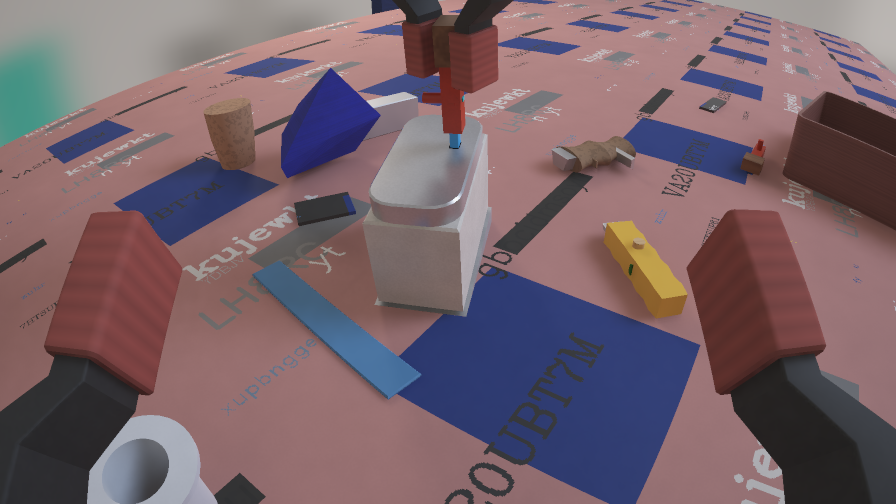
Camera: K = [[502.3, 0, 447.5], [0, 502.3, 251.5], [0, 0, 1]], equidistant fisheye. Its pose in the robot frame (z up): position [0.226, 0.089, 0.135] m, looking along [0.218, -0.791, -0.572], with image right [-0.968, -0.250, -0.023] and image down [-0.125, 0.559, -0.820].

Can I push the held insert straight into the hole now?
Yes. It's lined up and straight, so slide it straight in.
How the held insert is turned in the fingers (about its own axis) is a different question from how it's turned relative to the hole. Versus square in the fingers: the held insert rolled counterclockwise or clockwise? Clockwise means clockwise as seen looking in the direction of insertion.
counterclockwise
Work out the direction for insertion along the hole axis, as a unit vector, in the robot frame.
[0.01, -0.13, -0.99]
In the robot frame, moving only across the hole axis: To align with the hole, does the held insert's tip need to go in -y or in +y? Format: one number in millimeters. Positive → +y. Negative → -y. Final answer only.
0.0
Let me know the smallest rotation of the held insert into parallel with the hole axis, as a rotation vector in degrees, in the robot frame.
[0, 0, 0]
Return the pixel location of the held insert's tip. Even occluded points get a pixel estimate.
(455, 144)
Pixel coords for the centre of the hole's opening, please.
(455, 144)
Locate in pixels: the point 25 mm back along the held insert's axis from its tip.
(452, 87)
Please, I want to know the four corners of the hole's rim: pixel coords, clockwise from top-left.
(451, 141), (461, 141), (458, 148), (448, 148)
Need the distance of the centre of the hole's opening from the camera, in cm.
20.3 cm
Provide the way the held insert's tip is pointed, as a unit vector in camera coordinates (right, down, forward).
[0.06, 0.74, 0.67]
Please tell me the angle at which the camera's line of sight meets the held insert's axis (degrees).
59.8
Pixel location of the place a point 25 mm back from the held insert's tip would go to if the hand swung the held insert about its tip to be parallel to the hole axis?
(452, 87)
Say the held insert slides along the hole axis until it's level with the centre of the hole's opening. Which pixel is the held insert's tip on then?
(455, 144)
